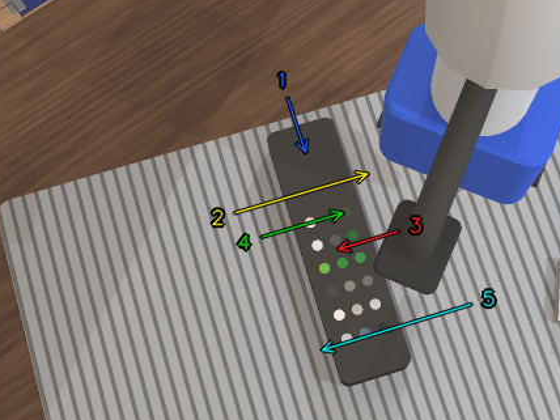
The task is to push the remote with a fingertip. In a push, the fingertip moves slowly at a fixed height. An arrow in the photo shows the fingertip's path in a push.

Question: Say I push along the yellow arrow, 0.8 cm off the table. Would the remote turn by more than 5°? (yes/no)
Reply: yes
